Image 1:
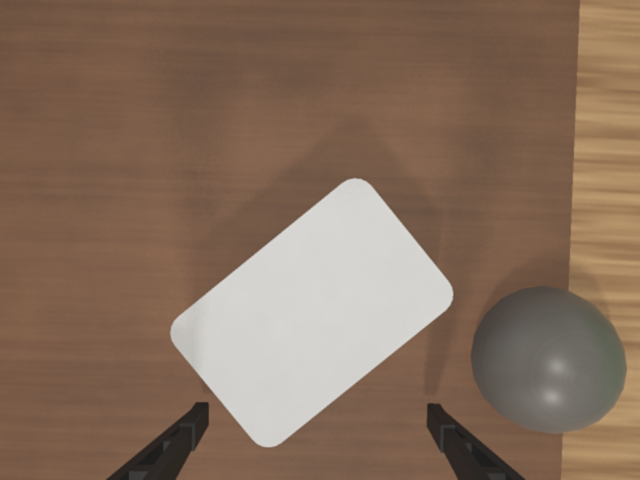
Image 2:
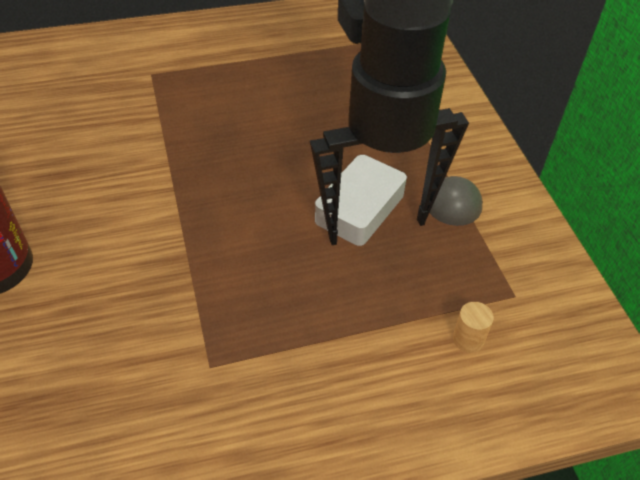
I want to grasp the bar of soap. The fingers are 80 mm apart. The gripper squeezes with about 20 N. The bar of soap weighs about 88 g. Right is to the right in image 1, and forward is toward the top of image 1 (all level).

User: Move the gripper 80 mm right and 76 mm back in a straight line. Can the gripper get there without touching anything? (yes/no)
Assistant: yes
